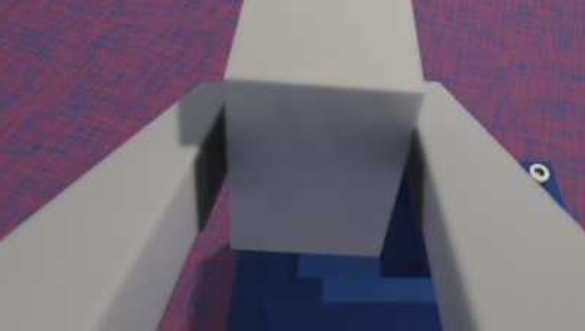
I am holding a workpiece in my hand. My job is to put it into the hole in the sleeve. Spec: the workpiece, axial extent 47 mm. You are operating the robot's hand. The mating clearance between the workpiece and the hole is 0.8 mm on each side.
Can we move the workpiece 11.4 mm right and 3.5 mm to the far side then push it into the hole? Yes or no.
No. Swing the workpiece's back end 6° left and 2° to the near side, pivoting on its tip. Then make that move, and guide it straight in.
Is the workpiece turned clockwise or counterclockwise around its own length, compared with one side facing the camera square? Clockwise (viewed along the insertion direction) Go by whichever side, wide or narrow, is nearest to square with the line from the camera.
Counterclockwise
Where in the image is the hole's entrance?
[360, 209]
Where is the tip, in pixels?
[310, 185]
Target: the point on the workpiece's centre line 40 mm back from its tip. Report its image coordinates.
[325, 51]
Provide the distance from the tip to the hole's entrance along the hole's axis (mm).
17.1 mm
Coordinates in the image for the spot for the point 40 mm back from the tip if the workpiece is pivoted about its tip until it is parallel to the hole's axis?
[299, 58]
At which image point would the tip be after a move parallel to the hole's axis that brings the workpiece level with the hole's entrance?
[313, 225]
